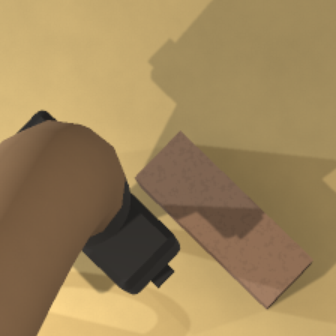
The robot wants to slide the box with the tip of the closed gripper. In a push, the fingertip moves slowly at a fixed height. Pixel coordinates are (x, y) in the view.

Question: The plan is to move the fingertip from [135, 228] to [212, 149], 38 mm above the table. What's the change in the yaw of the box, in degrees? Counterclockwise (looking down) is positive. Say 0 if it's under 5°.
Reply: -41
